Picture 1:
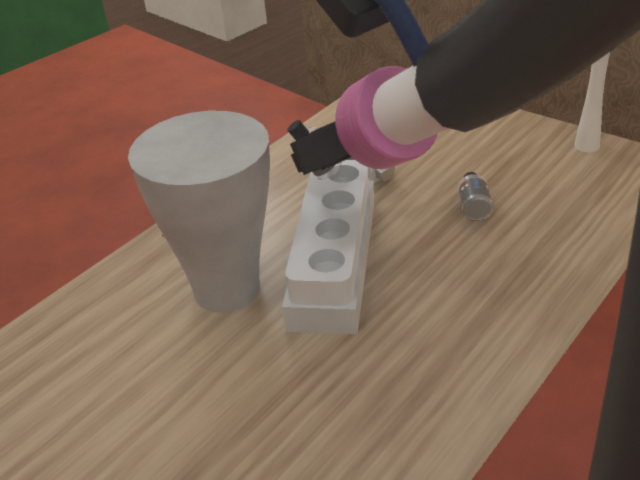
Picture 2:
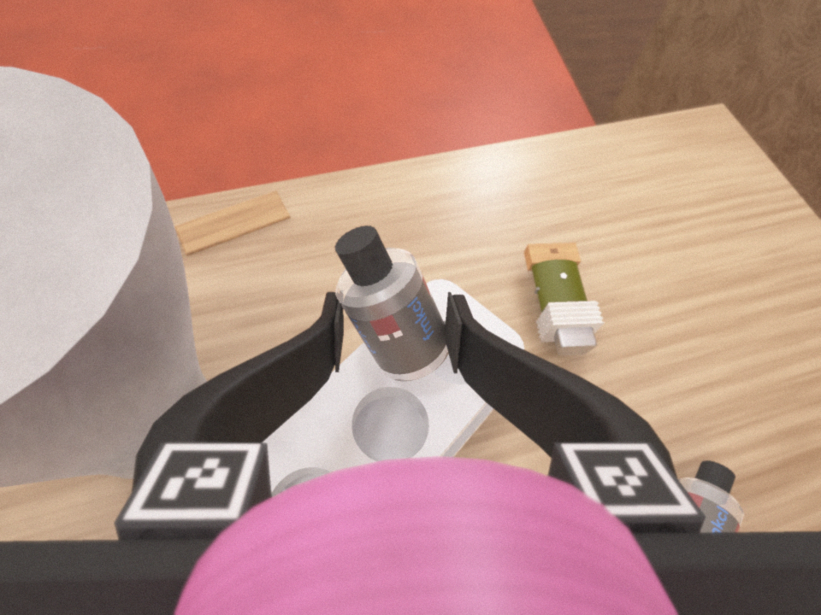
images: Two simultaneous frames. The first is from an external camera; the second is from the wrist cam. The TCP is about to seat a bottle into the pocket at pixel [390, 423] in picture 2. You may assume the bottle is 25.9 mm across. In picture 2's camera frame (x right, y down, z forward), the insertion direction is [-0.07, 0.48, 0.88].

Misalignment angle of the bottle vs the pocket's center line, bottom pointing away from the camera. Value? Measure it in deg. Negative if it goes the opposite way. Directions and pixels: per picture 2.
-17
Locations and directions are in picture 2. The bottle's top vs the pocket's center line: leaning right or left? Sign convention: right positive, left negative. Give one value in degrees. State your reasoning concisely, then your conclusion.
Bottom at (416, 354)
30 mm back along its center line: (382, 290)
If it were straight, that would be at (425, 314)
The difference has a component of 47.7 px left
At about 3.39 px/mm, that's 47.7 / 3.39 = 14.1 mm
Its top leans asin(14.1 / 30) = 28° that way, so its bottom points right
=> -28
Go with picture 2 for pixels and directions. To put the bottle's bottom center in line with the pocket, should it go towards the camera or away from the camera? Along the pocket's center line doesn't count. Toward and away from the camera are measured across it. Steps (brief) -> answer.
Picture 2: bottom at (416, 354), pocket at (390, 423)
Picture 1: bottom at (330, 169), pocket at (338, 199)
Let g be the gap along the axis, d the offset away from picture 2's camera, and s the offset to the right in picture 2
s ≈ 4.2 mm
In picture 2 it looks 23.9 mm out along the axis: 0.26 g + 0.97 d - 0.04 s = 23.9
In picture 1 it looks 25.0 mm out along the axis: 0.82 g + 0.53 d + 0.22 s = 25.0
Solving: g = 16.1 mm, d = 20.5 mm
=> Towards
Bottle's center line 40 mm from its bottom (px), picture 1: (301, 134)
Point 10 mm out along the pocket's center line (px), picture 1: (337, 189)
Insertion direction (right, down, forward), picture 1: [0.08, 0.78, 0.62]
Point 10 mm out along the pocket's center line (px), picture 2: (391, 416)
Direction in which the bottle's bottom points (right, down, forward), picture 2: [0.36, 0.71, 0.60]
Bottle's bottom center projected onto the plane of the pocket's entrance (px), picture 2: (412, 370)
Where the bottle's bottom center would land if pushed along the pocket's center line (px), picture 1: (332, 185)
